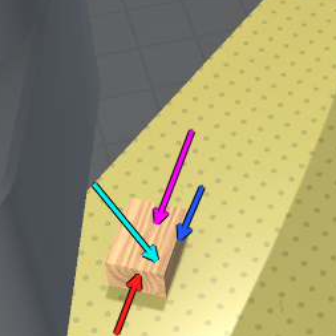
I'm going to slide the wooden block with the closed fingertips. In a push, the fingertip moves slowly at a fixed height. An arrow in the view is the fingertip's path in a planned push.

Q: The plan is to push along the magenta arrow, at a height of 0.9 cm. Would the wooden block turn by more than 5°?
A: No.

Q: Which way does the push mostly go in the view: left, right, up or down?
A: down

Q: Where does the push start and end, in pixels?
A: From [191, 132] to [157, 221]
